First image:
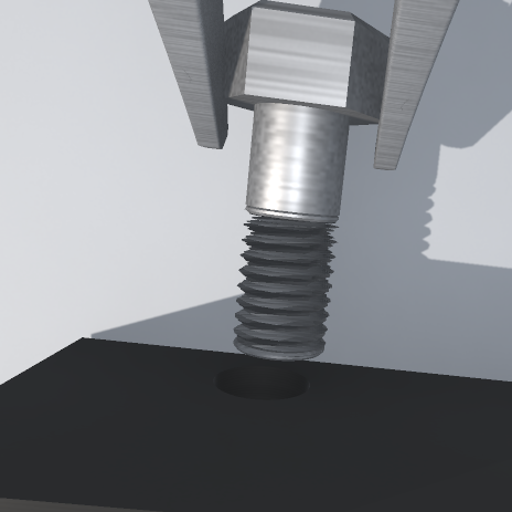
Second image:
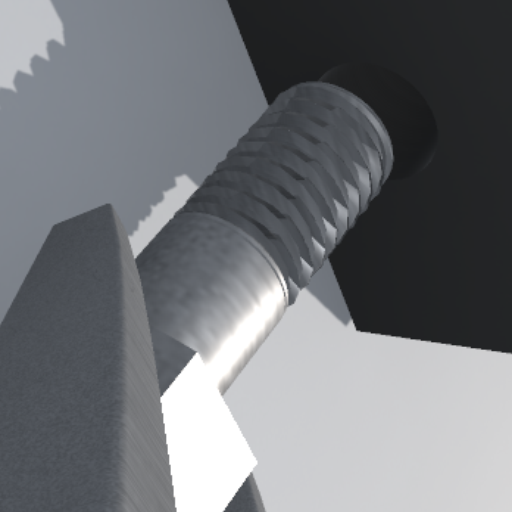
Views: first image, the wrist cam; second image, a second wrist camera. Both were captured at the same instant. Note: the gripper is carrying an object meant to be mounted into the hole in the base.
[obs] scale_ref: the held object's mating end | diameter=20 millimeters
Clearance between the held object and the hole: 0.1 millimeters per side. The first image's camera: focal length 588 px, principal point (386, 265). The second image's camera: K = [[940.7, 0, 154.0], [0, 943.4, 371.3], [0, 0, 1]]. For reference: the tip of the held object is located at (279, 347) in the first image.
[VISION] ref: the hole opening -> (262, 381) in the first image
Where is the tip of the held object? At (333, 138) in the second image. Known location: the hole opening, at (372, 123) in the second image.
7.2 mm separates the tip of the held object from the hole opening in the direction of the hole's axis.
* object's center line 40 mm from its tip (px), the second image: (175, 329)
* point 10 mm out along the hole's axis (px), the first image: (266, 336)

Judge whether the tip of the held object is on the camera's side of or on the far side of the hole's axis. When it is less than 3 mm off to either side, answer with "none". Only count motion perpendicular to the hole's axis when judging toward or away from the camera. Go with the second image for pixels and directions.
none
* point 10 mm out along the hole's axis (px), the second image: (339, 165)

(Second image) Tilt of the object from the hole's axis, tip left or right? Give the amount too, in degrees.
right, 1°

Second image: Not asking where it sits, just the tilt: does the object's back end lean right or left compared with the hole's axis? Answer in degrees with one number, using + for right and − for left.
-1
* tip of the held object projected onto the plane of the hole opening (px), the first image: (276, 380)
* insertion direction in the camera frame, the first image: [-0.12, 0.98, 0.14]
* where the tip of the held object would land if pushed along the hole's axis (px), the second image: (357, 108)
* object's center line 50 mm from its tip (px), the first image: (303, 110)
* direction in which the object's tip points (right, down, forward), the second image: [0.57, -0.70, 0.42]

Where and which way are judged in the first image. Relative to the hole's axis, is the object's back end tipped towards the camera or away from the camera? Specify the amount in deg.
away, 1°

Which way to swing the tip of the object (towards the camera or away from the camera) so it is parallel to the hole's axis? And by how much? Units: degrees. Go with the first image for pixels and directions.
away, 1°
